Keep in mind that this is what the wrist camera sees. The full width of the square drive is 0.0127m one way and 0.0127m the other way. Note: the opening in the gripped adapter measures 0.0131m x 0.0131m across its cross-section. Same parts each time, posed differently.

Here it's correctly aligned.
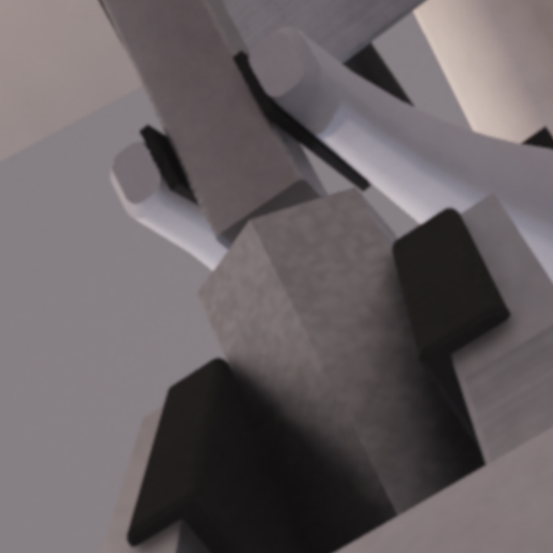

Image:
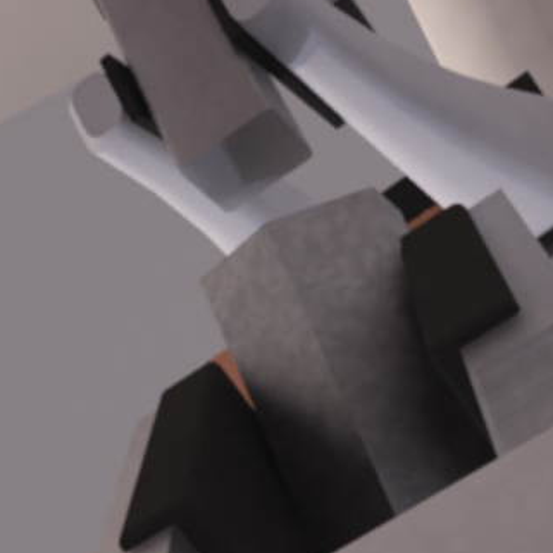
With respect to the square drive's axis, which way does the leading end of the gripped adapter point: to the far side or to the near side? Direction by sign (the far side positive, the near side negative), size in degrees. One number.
-14
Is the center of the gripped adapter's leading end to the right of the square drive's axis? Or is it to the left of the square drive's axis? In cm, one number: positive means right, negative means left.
0.1
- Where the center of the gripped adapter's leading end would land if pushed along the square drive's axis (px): (266,178)
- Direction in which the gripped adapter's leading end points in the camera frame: [-0.39, -0.90, 0.18]
